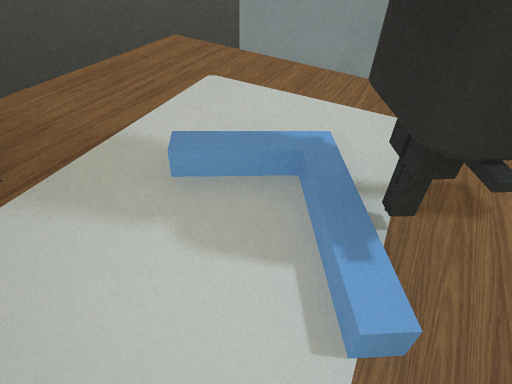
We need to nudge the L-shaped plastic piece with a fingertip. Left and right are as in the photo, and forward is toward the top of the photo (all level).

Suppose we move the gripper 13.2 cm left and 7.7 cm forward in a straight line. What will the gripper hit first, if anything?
The L-shaped plastic piece
